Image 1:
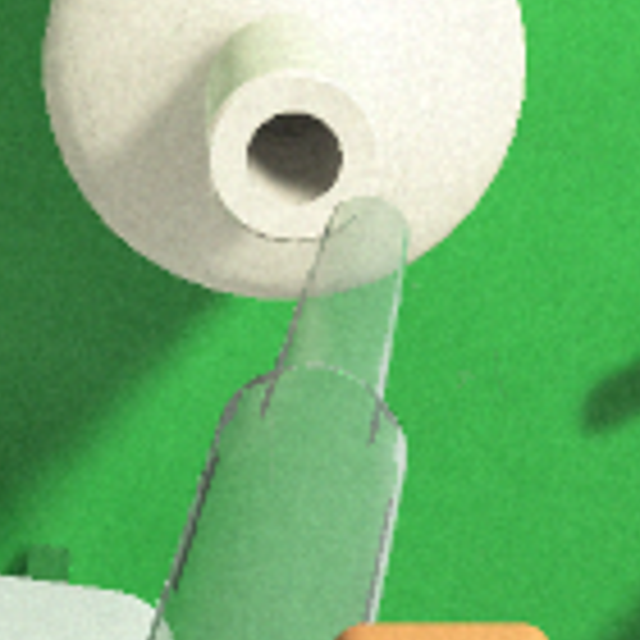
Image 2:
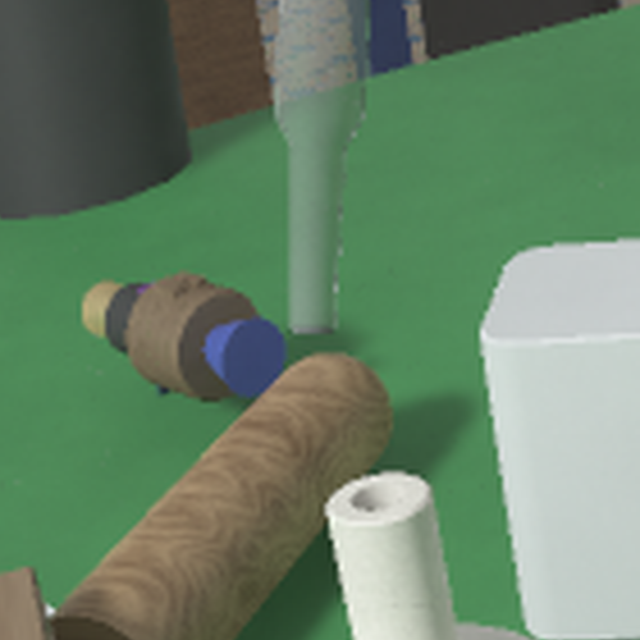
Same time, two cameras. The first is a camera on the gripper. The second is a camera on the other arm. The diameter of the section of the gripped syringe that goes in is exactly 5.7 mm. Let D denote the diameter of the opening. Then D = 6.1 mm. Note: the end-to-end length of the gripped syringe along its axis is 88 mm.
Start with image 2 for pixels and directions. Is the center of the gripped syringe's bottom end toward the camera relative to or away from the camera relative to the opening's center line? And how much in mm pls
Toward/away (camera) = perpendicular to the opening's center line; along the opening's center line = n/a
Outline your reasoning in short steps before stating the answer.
Image 2: tip at x=312, y=330, opening at x=378, y=496
Image 1: tip at x=367, y=233, opening at x=294, y=158
Let g be the gap along the axis, d the offset away from image 2's camera, and s the offset to the right in image 2
s ≈ -3.6 mm
In image 2 it looks 17.8 mm out along the axis: 0.89 g + 0.45 d = 17.8
In image 1 it looks 4.5 mm out along the axis: 0.24 g + 0.97 d + 0.04 s = 4.5
Solving: g = 20.1 mm, d = -0.2 mm
=> 0.2 mm toward
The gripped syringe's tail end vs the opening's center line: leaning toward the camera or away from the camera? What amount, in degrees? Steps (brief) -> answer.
If it were straight, the gripped syringe would be seen about 69° from end-on
It's seen about 80° from end-on
Its tail end leans 80 - 69 = 11° away from the camera, so its tip points toward the camera
=> 11° away
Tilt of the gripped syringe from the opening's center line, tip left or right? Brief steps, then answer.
Tip at x=312, y=330
30 mm back along its center line: x=323, y=31
If it were straight, that would be at x=261, y=42
The difference has a component of 63.9 px right
At about 10.28 px/mm, that's 63.9 / 10.28 = 6.2 mm
Its tail end leans asin(6.2 / 30) = 12° that way, so its tip points left
=> left
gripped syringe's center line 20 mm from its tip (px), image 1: x=316, y=430
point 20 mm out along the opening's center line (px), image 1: x=304, y=244
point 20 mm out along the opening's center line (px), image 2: x=346, y=322
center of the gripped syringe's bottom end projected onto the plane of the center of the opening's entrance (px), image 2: x=345, y=503
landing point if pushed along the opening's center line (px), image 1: x=349, y=148
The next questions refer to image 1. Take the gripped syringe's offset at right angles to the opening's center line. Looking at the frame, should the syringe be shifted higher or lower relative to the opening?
Lower
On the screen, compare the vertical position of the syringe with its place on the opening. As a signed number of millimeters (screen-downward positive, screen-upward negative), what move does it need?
+0.7 mm
